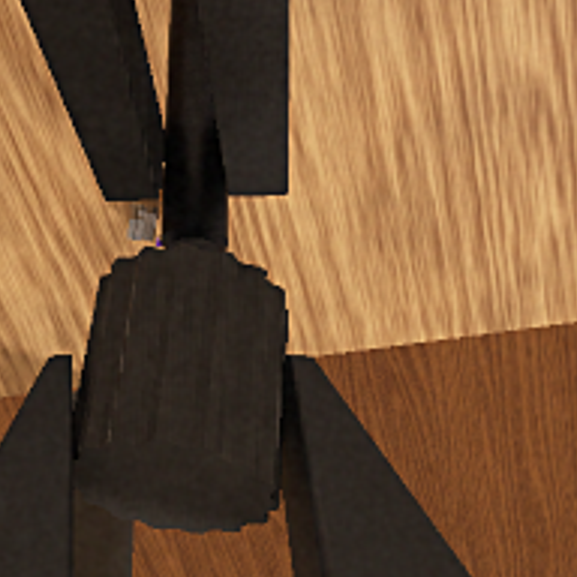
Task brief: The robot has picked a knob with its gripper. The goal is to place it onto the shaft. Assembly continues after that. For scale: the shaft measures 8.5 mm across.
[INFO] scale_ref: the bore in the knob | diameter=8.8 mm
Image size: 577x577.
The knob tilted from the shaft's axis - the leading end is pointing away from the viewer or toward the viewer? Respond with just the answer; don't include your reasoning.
away

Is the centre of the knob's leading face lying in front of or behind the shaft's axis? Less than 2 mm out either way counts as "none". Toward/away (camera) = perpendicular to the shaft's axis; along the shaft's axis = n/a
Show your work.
Leading end at [192, 300], shaft at [193, 250]
Gap along the axis ≈ 6.8 mm
Pushed straight on, it lands at [193, 250]
Its miss has a component of 0.2 px away from the viewer
Scale that way ≈ 3.64 px/mm
Offset = 0.2 / 3.64 = 0.1 mm
=> none

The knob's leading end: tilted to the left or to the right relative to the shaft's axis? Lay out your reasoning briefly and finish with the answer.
Leading end at [192, 300]
20 mm back along its center line: [173, 456]
If it were straight, that would be at [188, 468]
The difference has a component of 14.8 px to the left
At about 9.27 px/mm, that's 14.8 / 9.27 = 1.6 mm
Its rear end leans asin(1.6 / 20) = 5° that way, so its leading end points to the right
=> right
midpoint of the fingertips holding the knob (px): [175, 373]
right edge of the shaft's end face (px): [220, 251]
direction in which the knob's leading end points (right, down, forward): [0.19, -0.75, 0.64]
